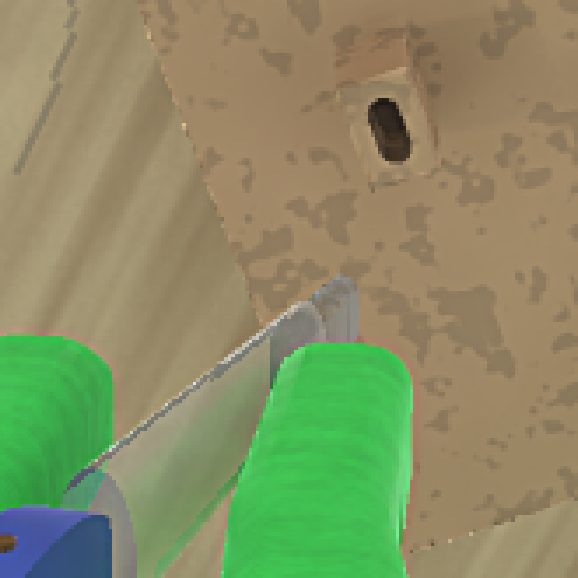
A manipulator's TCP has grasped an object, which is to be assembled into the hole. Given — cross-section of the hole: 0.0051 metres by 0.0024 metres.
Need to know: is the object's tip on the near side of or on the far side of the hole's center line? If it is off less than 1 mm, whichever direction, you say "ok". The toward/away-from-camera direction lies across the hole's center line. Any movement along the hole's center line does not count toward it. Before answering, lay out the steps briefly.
Tip at (343, 310), hole at (389, 130)
Gap along the axis ≈ 18.1 mm
Pushed straight in, it lands at (344, 212)
Its miss has a component of 79.6 px to the far side
Scale that way ≈ 13.07 px/mm
Offset = 79.6 / 13.07 = 6.1 mm
Final answer: far side
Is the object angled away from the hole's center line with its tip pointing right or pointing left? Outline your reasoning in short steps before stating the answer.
Tip at (343, 310)
30 mm back along its center line: (137, 513)
If it were straight, that would be at (342, 563)
The difference has a component of 204.9 px left
At about 21.53 px/mm, that's 204.9 / 21.53 = 9.5 mm
Its back end leans asin(9.5 / 30) = 18° that way, so its tip points right
Final answer: right
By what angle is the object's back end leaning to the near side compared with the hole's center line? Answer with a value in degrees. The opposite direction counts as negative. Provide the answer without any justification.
5
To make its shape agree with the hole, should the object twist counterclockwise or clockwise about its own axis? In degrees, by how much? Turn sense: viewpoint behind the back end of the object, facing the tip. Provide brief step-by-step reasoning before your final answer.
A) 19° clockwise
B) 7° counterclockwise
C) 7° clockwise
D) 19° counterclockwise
Across its tip, its midline runs from (327, 308) to (359, 312)
Matched to the hole, that would run from (328, 313) to (359, 306)
So it's rolled about 19° clockwise
Final answer: D
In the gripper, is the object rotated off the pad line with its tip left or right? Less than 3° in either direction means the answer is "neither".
right
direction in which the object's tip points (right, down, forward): [0.23, -0.20, 0.95]
